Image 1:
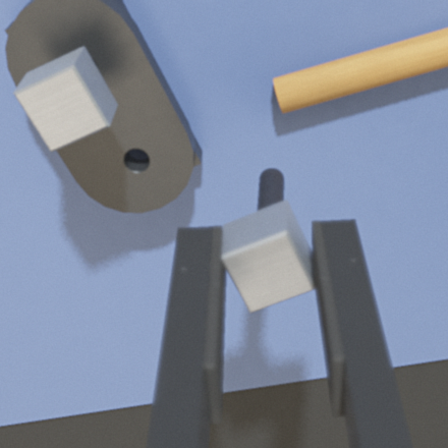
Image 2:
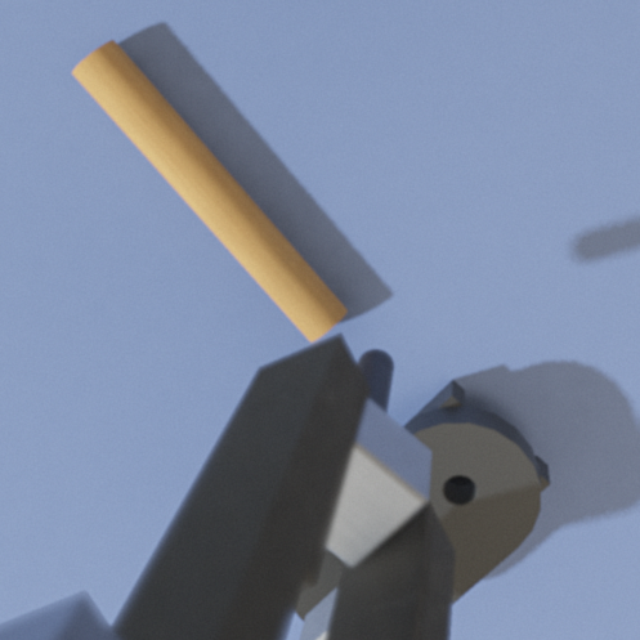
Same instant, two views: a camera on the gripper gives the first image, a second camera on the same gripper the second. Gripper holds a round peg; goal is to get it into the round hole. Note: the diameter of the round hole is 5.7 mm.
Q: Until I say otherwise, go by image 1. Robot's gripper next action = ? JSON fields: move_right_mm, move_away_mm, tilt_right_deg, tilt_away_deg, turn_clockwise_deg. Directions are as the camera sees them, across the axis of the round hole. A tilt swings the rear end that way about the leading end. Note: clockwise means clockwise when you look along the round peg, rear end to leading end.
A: {"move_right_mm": -29.9, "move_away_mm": 5.1, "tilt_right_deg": 3, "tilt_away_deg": 0, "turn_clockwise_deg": 0}
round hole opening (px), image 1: [136, 160]
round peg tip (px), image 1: [271, 178]
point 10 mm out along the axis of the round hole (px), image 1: [131, 179]
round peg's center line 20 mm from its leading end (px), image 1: [270, 222]
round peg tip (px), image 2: [376, 364]
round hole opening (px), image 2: [459, 490]
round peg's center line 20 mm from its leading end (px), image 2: [364, 426]
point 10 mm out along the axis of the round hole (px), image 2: [458, 520]
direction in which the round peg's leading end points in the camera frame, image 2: [-0.02, -0.41, 0.91]
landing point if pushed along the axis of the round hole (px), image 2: [384, 336]
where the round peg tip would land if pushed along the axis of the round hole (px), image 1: [270, 155]

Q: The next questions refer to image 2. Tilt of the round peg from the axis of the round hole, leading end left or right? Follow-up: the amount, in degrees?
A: 1 degree left
